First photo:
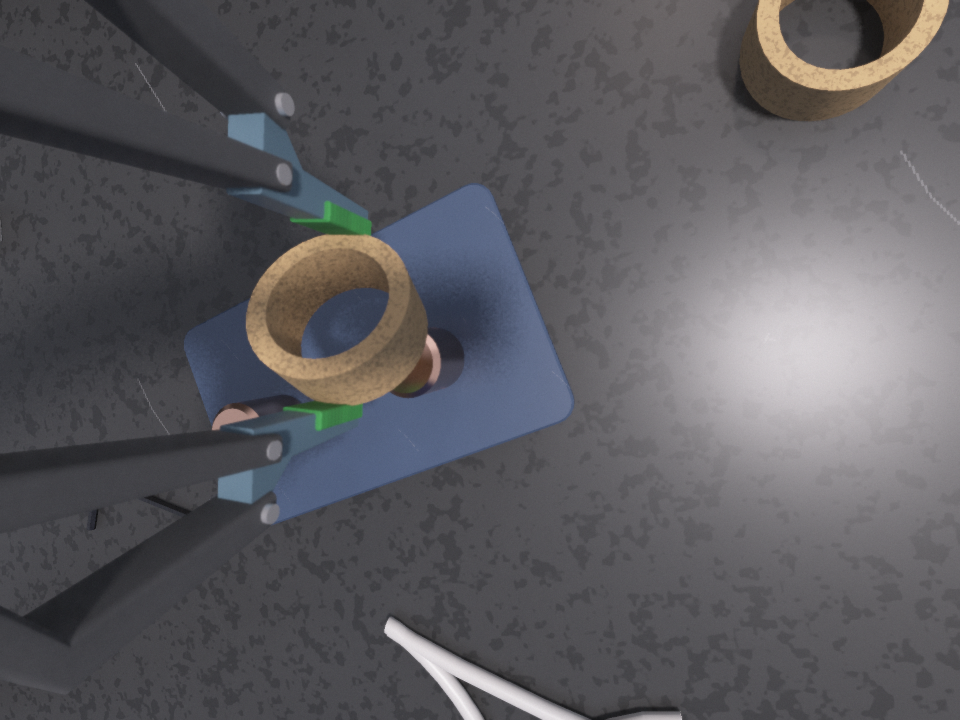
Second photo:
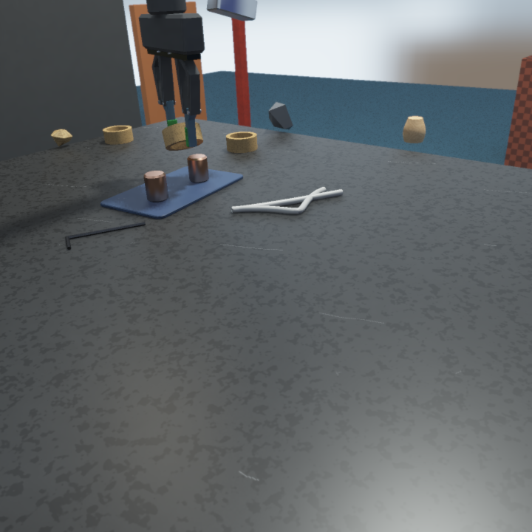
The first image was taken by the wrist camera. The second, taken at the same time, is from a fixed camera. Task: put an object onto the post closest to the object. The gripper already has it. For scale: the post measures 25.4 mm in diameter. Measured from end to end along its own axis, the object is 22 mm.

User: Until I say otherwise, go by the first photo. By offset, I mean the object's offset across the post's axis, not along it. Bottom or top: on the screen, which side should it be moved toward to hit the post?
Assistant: bottom
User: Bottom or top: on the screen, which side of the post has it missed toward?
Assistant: top
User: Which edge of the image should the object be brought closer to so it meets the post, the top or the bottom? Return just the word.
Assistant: bottom
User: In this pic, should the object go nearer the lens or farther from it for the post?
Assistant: Nearer
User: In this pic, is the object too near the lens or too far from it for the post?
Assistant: Too far
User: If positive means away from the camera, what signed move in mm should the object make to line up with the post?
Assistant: -10.0 mm
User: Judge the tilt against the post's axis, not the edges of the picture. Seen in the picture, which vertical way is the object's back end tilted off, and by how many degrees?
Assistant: Up, 27°
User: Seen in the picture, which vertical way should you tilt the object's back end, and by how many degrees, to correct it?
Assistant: Down, 27°
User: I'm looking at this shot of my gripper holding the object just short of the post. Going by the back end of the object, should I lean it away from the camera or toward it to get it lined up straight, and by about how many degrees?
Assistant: Away from the camera, 8°
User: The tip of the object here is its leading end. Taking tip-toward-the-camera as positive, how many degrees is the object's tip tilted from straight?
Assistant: -8 degrees
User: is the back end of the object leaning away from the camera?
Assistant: no
